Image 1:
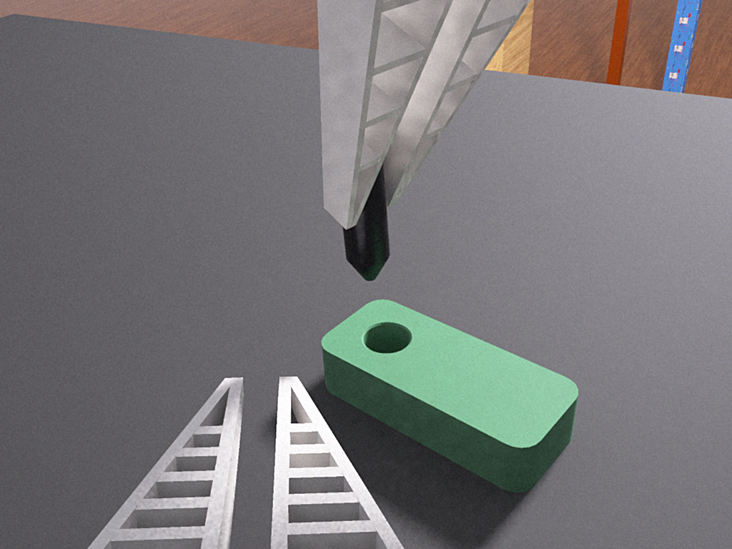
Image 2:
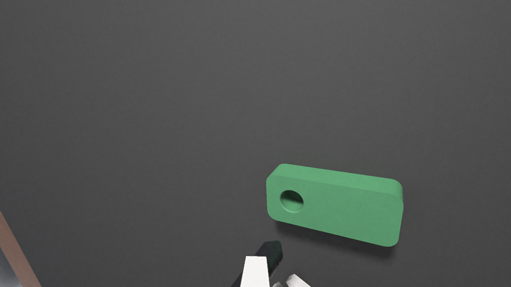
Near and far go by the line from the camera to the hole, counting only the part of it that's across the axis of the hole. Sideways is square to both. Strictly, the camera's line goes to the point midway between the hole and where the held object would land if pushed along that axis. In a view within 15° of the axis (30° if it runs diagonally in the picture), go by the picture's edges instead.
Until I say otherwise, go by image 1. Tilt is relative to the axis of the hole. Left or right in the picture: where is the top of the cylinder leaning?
Left

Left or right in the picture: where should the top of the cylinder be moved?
Right

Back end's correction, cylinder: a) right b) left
a

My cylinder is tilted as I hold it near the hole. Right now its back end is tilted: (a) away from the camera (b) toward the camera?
a

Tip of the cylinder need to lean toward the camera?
No

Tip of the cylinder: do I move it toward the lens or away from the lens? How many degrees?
Away from the lens, 2°

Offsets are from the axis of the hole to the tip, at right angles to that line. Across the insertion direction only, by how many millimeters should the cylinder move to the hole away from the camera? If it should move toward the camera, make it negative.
+7.5 mm

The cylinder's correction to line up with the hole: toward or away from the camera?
Away

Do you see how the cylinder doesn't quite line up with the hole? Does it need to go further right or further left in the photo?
It needs to go further right.

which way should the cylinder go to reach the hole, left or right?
right

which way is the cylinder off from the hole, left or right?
left
